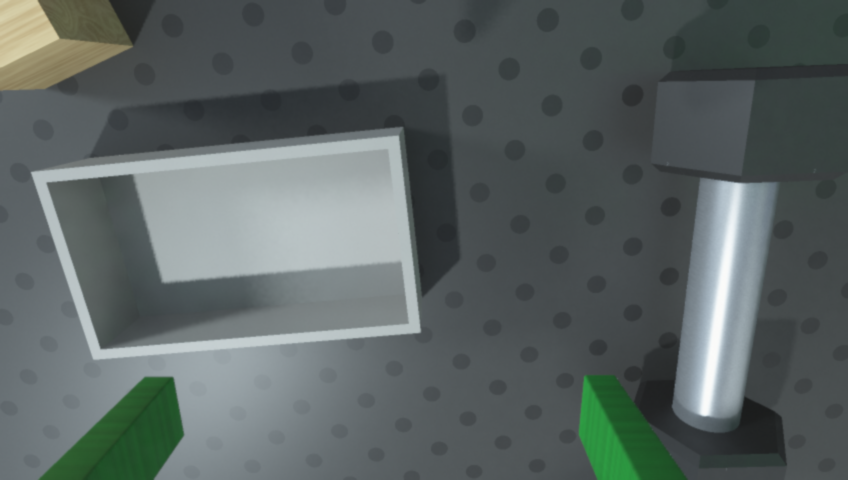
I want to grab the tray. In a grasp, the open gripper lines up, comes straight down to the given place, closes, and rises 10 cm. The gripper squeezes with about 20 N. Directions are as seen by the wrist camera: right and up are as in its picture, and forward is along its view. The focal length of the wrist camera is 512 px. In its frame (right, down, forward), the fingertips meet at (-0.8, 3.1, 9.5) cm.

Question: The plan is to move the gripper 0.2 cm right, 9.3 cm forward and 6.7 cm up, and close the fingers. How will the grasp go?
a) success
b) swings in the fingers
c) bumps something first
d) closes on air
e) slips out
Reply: c

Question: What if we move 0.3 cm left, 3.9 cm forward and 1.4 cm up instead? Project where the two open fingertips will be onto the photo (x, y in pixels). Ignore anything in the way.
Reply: (237, 305) and (524, 304)

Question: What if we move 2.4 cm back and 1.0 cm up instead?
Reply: (97, 389) and (634, 387)

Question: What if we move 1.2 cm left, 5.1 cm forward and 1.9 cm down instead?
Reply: (220, 414) and (482, 413)

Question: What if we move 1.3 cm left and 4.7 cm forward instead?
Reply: (212, 352) and (482, 351)

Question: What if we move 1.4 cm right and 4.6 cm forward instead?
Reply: (310, 352) and (582, 351)

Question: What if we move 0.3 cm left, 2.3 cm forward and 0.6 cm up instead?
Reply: (214, 348) and (537, 347)

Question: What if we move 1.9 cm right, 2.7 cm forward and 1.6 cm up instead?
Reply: (312, 305) and (627, 304)

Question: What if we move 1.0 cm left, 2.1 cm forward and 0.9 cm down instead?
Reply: (180, 418) and (510, 418)
